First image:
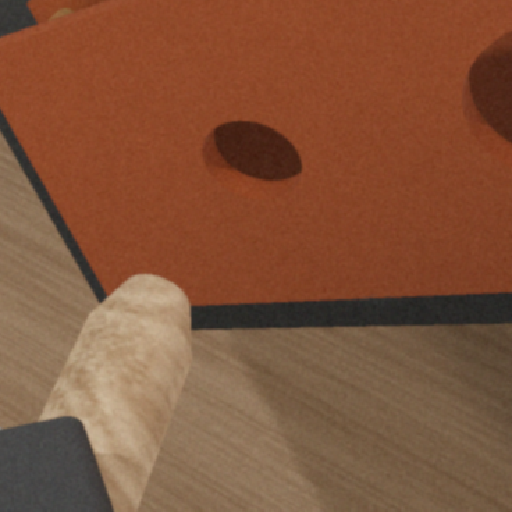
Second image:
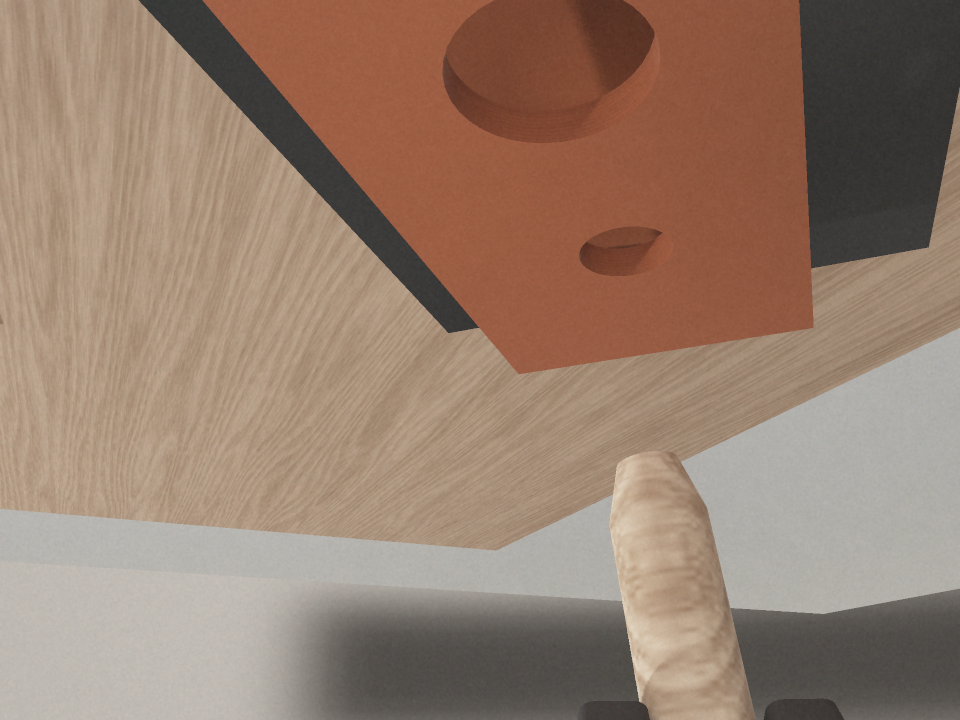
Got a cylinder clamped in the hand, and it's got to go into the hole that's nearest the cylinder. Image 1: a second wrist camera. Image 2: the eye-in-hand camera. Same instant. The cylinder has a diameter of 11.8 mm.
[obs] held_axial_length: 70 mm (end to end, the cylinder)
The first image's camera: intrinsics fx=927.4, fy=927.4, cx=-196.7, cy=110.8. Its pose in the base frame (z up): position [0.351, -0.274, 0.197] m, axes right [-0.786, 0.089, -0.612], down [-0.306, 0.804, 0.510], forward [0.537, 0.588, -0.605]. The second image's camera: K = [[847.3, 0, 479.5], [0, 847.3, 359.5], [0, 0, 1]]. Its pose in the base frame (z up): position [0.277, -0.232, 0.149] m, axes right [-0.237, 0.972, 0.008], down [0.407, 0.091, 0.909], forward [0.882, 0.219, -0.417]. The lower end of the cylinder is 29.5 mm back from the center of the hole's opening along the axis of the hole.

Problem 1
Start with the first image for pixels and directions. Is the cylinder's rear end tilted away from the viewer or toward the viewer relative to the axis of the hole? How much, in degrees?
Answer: away, 2.6 deg

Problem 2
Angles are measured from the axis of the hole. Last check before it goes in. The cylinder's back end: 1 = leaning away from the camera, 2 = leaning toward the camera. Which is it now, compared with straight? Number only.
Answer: 1

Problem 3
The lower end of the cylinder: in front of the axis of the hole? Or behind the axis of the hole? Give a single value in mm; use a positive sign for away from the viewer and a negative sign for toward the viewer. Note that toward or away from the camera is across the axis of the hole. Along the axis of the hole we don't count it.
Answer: 1

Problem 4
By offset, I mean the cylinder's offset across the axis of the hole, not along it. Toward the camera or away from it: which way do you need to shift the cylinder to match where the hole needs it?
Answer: Toward

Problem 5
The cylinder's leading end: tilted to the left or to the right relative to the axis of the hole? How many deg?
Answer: left, 5.7 deg

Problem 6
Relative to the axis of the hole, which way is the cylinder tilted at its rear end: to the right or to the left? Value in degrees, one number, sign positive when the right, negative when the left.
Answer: 5.7

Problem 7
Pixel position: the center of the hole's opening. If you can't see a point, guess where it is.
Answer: (250, 160)

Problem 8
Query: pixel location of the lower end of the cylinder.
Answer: (156, 298)

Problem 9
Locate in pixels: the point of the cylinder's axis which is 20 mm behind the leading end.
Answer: (98, 433)

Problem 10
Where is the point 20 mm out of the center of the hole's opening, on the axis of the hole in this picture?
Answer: (198, 249)

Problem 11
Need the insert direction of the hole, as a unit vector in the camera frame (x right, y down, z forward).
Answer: [0.61, -0.51, 0.60]

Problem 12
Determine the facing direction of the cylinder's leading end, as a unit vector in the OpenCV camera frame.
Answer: [0.53, -0.59, 0.61]

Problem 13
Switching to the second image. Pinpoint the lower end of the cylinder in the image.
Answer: (647, 462)

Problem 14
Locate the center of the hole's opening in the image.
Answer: (625, 252)

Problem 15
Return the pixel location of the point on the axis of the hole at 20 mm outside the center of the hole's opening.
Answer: (638, 387)

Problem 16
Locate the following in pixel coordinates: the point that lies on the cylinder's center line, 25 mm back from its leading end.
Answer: (689, 674)

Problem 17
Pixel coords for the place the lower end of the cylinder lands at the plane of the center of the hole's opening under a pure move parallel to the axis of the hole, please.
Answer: (627, 258)

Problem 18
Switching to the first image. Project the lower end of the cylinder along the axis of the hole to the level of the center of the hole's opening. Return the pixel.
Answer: (238, 162)

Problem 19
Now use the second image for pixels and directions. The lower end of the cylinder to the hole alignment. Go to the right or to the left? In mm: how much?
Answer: 0 mm
